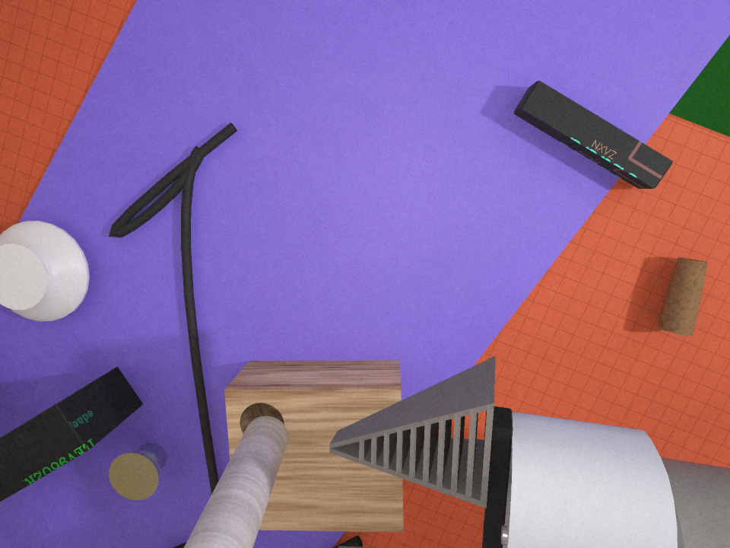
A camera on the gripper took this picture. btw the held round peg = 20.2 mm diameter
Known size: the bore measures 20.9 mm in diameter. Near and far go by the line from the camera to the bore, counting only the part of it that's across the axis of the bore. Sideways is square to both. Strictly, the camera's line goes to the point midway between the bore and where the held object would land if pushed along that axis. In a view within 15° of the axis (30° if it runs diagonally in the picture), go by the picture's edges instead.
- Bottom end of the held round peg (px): (266, 436)
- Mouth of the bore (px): (262, 424)
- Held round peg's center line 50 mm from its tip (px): (236, 507)
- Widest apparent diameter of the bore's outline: 45 px
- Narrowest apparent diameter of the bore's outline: 41 px
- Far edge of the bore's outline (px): (252, 442)
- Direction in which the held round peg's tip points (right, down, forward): [0.01, -0.16, 0.99]
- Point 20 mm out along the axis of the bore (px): (248, 446)
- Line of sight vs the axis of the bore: 31.1°
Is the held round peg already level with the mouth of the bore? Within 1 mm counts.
Yes
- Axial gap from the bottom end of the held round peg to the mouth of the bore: 0.6 mm
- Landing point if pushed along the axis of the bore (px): (267, 435)
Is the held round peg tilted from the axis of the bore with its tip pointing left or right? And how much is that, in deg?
Left, 2.5°
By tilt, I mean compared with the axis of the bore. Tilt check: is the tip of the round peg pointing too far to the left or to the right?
left
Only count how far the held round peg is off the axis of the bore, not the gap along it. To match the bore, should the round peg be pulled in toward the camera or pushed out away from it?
Pulled in
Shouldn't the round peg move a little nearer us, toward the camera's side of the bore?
Yes
